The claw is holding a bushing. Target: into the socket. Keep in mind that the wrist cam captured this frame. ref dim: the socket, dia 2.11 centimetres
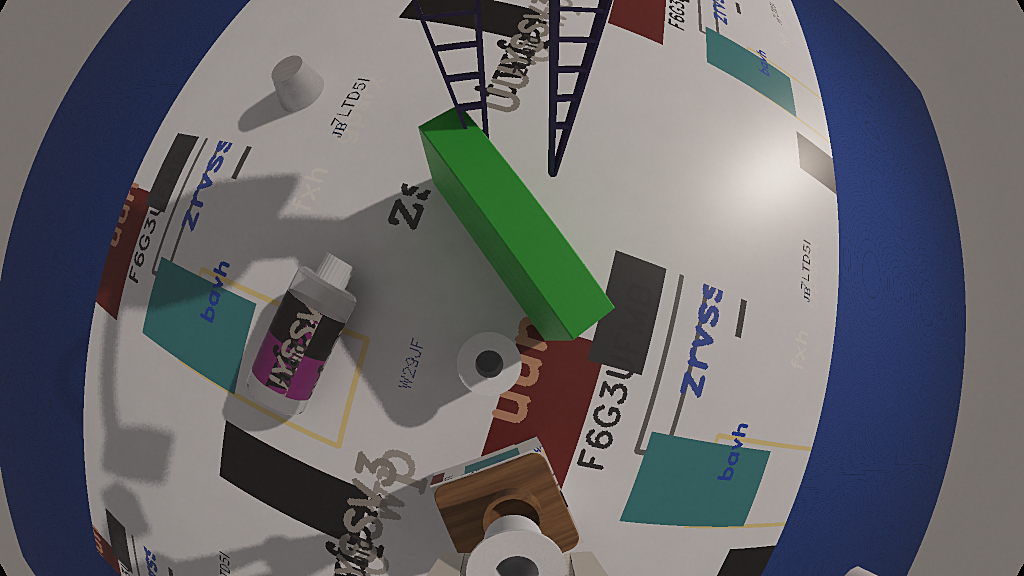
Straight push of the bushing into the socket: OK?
Not yet. Tilt the bushing's rear end 2 degrees left and 2 degrees up in the image, pivoting on its leading end. Shift the bushing 2.0 mm up in the image. Then slide it straight in.
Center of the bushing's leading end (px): [513, 540]
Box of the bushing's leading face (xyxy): [483, 514, 542, 565]
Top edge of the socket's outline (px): [513, 499]
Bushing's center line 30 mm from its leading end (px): [516, 574]
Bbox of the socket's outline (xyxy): [487, 499, 539, 546]
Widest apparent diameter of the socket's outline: 52 px
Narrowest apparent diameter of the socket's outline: 47 px
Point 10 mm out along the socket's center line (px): [513, 529]
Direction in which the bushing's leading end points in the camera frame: [-0.03, 0.35, 0.94]
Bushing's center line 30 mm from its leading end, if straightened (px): [512, 570]
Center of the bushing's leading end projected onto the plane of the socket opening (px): [513, 527]
